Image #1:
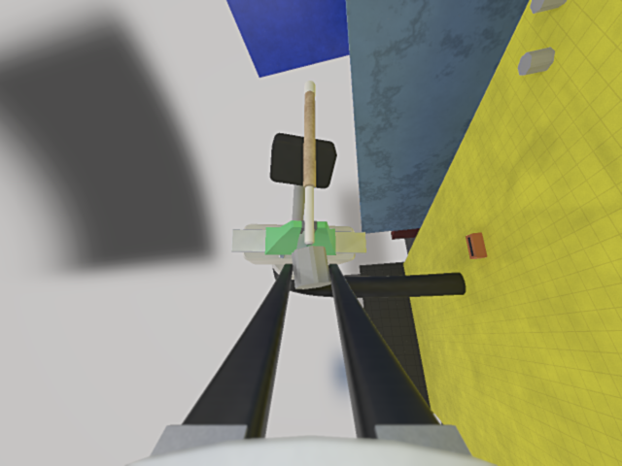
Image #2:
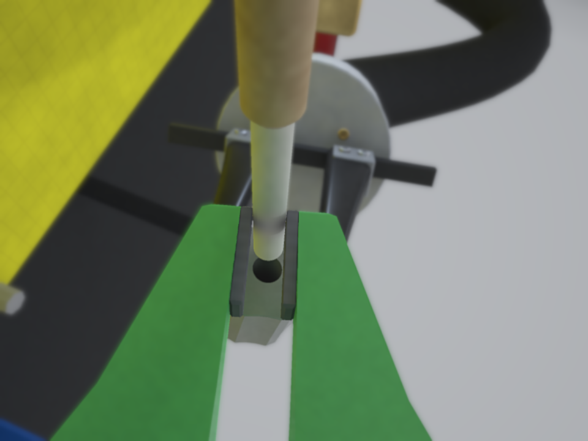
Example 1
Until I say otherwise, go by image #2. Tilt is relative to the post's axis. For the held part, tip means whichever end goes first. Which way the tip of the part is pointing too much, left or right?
It points too much to the right.
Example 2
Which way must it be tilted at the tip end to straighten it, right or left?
left
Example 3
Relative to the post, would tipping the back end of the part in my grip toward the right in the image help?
Yes
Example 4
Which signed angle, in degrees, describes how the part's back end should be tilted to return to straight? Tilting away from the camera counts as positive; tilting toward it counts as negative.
-2°
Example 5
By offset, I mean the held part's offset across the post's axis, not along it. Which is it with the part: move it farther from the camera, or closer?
Move it farther from the camera, 2.6 mm.
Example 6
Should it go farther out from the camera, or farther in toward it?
Farther out from the camera, 2.6 mm.
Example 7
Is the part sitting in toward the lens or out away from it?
in
